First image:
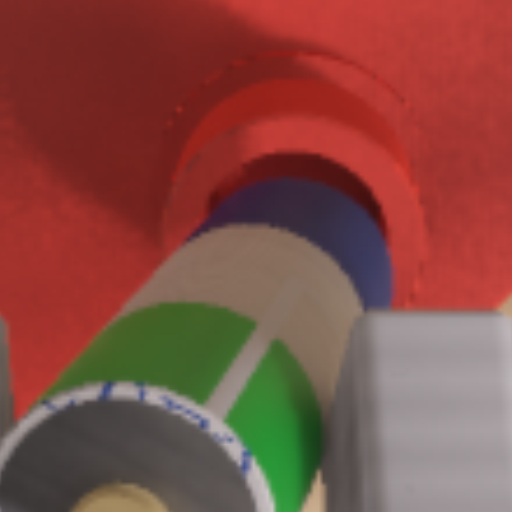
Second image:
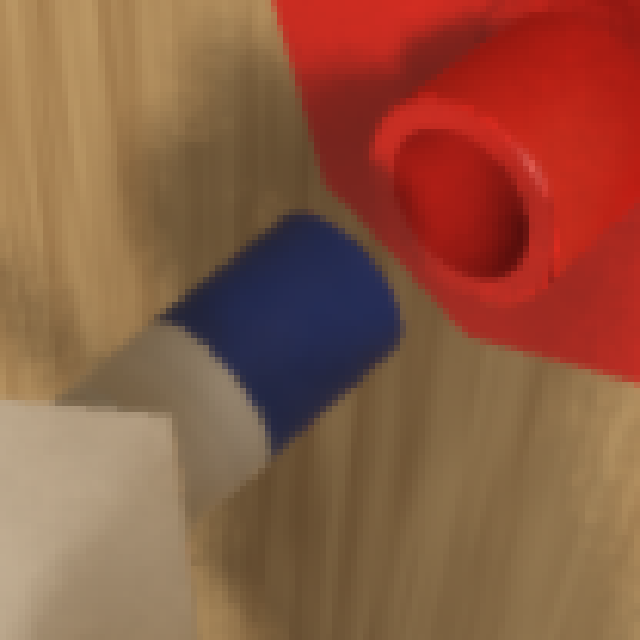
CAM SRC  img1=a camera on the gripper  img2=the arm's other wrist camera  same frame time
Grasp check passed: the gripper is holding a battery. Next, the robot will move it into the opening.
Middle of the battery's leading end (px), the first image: [291, 277]
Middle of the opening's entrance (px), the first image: [291, 246]
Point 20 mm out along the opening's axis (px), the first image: [289, 311]
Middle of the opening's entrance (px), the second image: [459, 205]
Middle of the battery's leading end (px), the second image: [340, 281]
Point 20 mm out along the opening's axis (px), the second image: [313, 321]
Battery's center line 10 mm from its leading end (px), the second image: [254, 354]
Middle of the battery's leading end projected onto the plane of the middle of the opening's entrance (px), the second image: [449, 195]
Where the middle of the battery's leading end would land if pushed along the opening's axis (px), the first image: [292, 230]
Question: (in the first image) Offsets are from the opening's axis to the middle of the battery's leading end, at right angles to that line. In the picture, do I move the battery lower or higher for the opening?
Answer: Move it lower in the picture.
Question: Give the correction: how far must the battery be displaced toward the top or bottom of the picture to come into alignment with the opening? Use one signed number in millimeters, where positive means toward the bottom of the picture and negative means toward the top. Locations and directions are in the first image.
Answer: +1.2 mm
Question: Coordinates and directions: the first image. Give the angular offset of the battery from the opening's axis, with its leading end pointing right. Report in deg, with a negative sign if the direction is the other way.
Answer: 8
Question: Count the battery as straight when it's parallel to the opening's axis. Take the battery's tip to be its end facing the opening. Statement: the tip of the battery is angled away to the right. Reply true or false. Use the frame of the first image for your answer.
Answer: true
